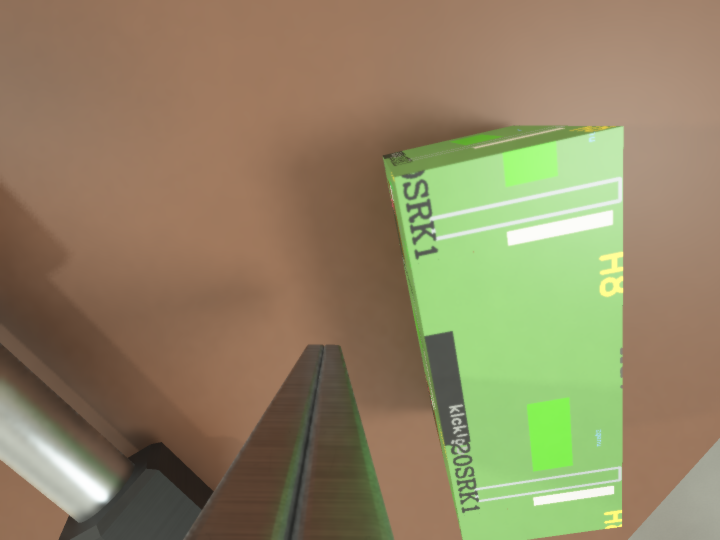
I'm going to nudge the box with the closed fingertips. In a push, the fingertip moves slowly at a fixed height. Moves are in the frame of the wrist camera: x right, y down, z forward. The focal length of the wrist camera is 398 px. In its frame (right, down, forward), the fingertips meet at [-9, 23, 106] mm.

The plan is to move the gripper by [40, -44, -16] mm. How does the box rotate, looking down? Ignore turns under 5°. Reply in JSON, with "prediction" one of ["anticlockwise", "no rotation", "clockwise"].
{"prediction": "clockwise"}

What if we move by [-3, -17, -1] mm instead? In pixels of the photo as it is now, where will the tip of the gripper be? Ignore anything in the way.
[314, 294]

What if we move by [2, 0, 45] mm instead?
[340, 330]

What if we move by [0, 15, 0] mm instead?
[324, 411]

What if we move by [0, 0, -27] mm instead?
[313, 385]
